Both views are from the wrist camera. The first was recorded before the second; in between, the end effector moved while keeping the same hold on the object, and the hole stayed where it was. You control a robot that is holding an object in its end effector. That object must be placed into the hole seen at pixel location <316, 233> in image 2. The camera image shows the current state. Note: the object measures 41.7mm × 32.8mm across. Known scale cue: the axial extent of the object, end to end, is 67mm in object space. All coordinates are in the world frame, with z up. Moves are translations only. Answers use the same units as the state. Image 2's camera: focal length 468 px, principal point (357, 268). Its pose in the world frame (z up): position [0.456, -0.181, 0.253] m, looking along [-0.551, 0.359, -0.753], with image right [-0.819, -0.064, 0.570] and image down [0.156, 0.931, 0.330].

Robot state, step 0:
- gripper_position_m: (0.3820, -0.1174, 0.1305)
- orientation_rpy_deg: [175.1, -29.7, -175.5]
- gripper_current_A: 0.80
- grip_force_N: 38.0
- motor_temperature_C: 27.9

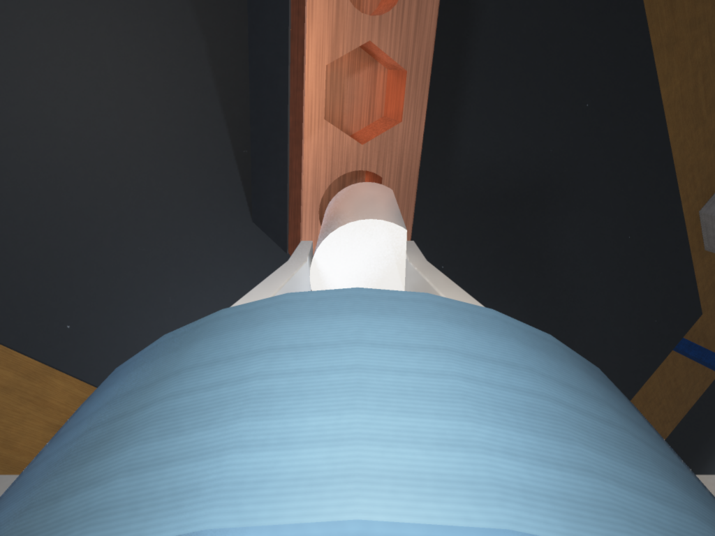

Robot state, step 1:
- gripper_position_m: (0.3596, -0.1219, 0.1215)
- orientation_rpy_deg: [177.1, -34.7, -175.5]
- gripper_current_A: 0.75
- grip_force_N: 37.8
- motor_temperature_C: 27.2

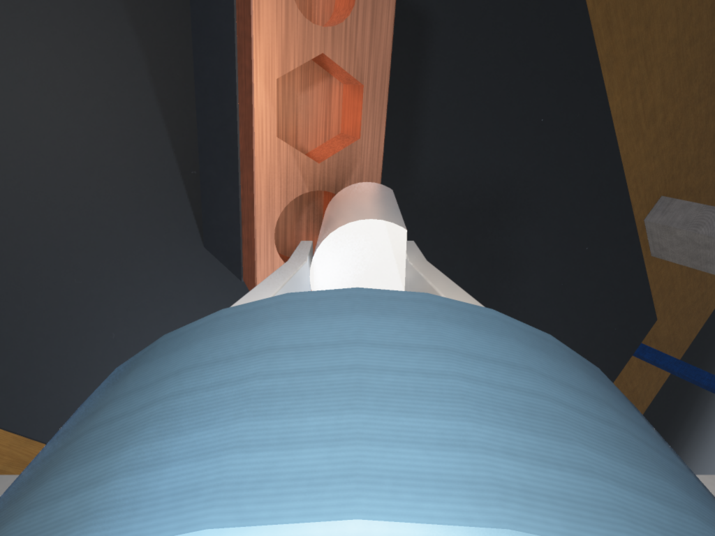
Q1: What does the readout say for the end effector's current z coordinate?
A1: 0.1215

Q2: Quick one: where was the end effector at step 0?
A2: (0.3820, -0.1174, 0.1305)

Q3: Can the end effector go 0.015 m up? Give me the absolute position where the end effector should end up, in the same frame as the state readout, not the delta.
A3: (0.3596, -0.1219, 0.1365)

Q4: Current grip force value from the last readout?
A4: 37.8 N
